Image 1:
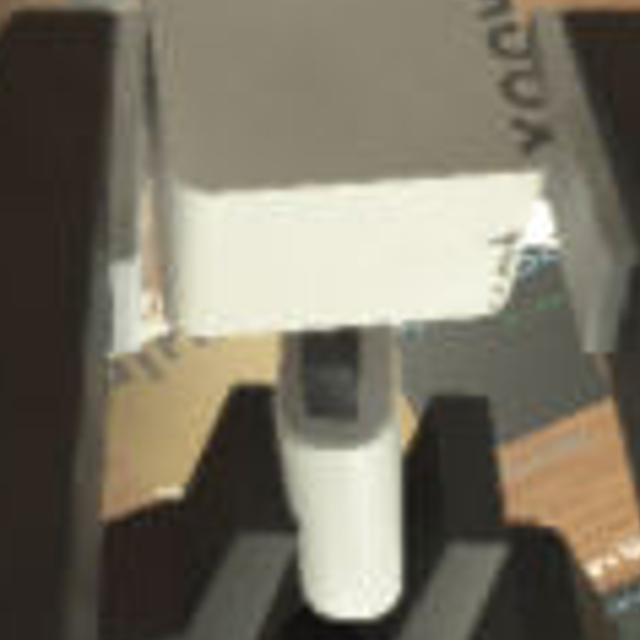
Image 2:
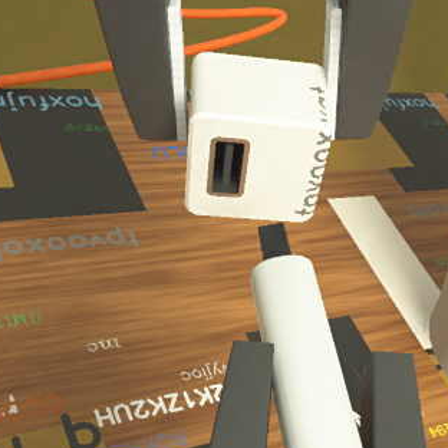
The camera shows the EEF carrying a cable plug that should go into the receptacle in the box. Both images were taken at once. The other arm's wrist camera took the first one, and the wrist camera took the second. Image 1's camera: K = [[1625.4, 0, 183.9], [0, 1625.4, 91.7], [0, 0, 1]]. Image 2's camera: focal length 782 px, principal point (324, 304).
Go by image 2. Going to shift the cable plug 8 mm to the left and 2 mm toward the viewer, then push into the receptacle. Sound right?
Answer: No. Tilt the cable plug's tail end 8° to the left, pivoting on its tip. Twist it 13° clockwise, as seen from its tail end. Then make that move, and push it straight in.
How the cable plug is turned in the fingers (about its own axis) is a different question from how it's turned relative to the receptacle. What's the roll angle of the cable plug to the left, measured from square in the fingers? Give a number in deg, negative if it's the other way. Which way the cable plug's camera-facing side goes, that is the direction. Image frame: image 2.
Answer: 7
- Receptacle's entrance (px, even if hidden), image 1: (248, 202)
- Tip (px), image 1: (330, 303)
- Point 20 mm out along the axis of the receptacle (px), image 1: (235, 343)
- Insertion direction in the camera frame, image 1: [0.02, -0.64, -0.76]
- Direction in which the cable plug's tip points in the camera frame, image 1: [-0.12, -0.65, -0.75]
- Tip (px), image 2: (273, 246)
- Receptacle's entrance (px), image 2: (227, 168)
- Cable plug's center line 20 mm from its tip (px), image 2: (296, 341)
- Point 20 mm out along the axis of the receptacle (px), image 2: (227, 252)
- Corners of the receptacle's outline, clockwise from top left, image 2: (215, 140), (245, 143), (238, 194), (211, 192)
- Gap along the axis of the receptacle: 17 mm
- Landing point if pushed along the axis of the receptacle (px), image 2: (270, 177)
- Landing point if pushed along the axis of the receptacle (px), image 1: (351, 181)
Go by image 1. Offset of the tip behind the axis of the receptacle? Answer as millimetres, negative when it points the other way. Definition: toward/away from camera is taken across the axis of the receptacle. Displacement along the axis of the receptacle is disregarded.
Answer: 3
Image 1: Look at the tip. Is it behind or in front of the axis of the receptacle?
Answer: Behind
